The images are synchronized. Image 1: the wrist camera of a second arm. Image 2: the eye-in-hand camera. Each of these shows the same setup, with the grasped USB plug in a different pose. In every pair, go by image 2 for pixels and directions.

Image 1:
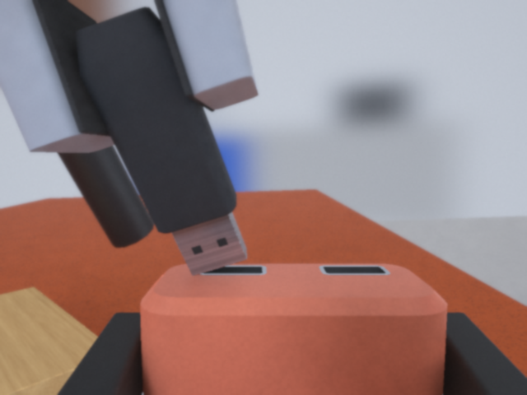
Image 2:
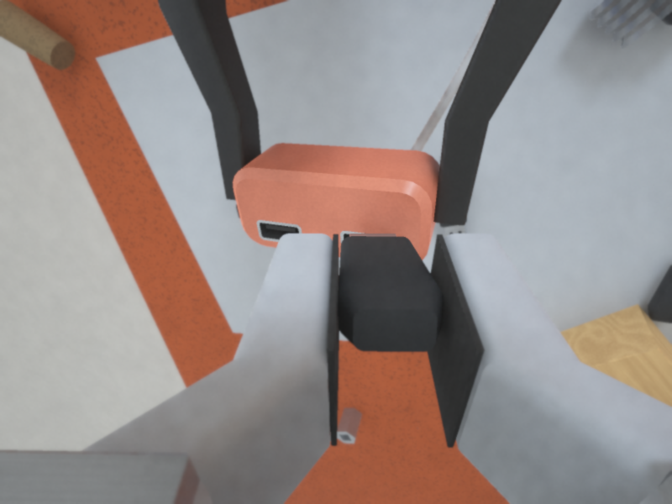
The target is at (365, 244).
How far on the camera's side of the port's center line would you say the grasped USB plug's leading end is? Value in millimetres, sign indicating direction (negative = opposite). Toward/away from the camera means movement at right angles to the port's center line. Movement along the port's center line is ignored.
4

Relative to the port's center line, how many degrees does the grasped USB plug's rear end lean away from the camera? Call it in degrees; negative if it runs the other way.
-25

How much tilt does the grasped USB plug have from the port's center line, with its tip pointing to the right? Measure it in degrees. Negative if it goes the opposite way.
-9

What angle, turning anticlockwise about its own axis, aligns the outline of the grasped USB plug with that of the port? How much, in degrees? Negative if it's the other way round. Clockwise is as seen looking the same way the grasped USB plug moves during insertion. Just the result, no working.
0

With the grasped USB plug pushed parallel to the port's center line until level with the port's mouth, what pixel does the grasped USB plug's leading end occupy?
(374, 236)

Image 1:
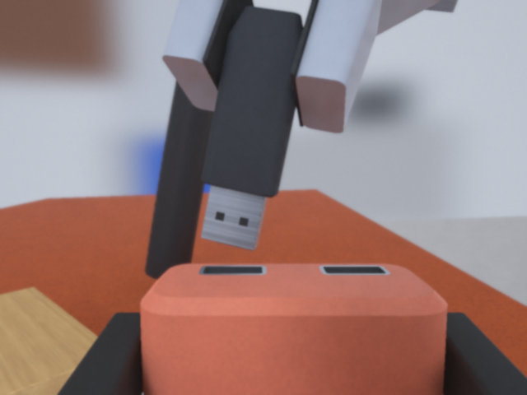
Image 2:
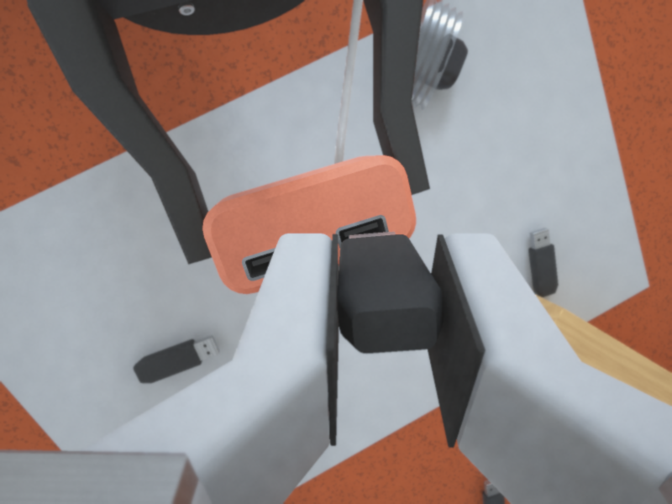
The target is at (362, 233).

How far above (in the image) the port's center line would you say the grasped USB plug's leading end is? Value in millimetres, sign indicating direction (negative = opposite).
-1

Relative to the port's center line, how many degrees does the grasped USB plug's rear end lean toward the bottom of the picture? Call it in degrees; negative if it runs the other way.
3

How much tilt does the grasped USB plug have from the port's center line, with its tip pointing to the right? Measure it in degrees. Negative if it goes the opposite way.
11

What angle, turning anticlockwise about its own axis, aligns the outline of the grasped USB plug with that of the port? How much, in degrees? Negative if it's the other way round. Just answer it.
10

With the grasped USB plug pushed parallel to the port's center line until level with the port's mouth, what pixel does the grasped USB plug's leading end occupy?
(367, 237)

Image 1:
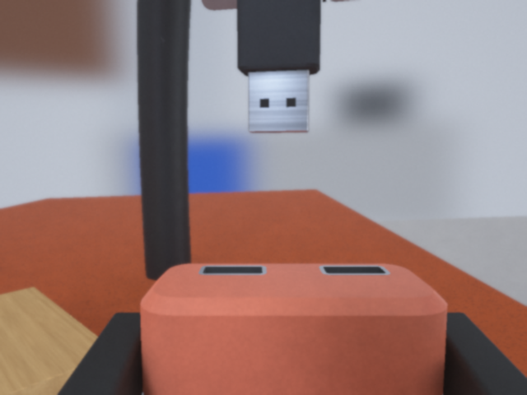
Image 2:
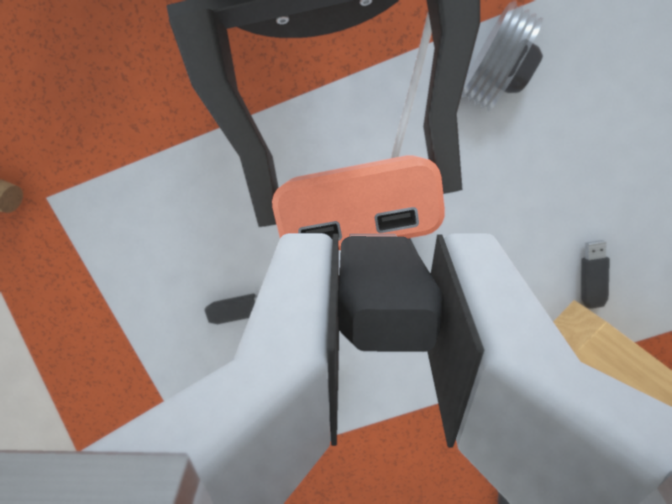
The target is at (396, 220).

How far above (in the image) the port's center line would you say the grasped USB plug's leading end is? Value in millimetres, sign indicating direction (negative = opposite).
0

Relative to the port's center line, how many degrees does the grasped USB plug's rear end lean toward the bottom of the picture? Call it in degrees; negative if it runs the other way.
0

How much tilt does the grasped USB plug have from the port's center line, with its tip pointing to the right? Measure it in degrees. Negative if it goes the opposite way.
0

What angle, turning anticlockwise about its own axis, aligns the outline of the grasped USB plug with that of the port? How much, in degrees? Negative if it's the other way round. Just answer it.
10

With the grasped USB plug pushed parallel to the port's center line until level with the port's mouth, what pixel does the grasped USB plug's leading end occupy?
(367, 218)

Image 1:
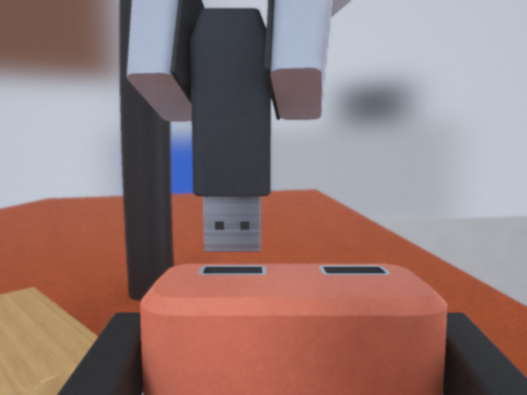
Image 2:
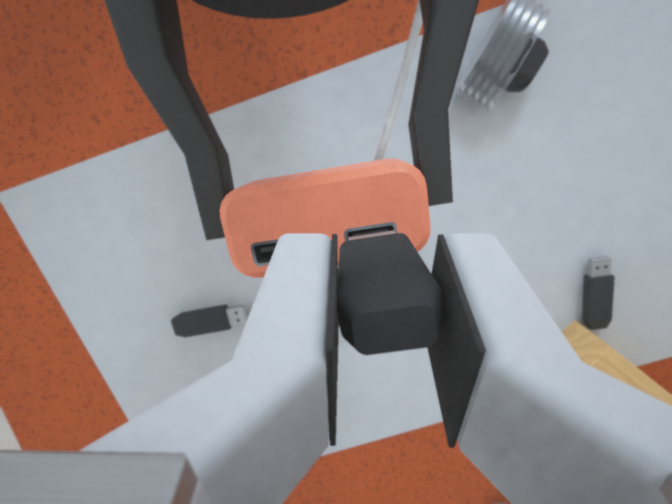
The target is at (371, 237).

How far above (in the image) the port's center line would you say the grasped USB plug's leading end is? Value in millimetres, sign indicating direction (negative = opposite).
0

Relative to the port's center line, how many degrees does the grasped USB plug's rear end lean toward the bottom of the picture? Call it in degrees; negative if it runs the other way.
0

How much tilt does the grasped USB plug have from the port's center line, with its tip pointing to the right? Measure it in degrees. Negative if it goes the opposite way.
0

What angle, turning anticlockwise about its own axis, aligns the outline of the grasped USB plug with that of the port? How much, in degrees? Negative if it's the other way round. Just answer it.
0

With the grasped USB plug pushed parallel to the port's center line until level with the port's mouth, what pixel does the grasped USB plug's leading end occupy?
(371, 237)
